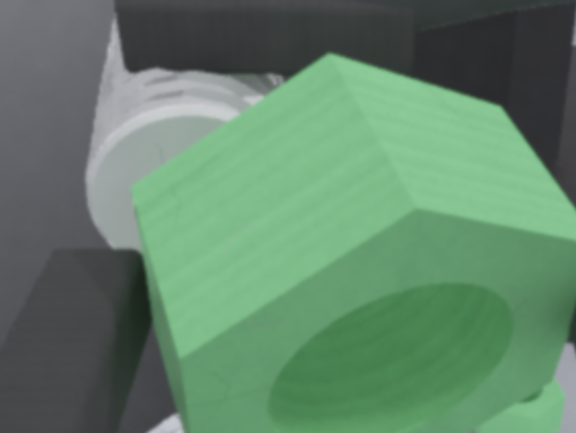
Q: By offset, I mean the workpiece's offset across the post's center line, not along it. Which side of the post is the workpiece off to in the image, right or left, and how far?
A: Right, 13.8 mm
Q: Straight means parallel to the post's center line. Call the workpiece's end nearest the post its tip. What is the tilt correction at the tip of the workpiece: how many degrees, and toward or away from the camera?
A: 11° away from the camera
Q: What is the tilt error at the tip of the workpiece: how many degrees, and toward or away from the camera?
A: 11° toward the camera
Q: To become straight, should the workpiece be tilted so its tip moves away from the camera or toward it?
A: It should be tilted so its tip moves away from the camera.
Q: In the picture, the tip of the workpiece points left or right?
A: left
